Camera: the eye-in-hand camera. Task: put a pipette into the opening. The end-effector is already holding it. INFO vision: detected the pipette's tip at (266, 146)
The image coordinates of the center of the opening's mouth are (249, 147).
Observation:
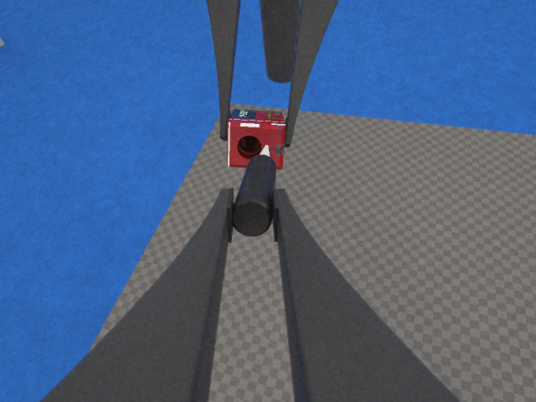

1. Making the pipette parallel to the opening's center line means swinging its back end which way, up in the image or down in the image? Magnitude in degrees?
down, 2°
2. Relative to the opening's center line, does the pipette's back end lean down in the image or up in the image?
up
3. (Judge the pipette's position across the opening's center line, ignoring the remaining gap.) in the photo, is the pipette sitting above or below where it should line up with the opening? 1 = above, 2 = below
1
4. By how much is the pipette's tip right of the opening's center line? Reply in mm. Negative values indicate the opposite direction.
11.6
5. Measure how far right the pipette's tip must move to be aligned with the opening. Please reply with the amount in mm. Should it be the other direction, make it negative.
-11.6
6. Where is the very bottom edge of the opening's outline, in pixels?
(249, 159)
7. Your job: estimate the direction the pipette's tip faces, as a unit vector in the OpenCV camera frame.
[0.05, -0.36, 0.93]
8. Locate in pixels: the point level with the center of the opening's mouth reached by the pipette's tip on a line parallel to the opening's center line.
(266, 145)
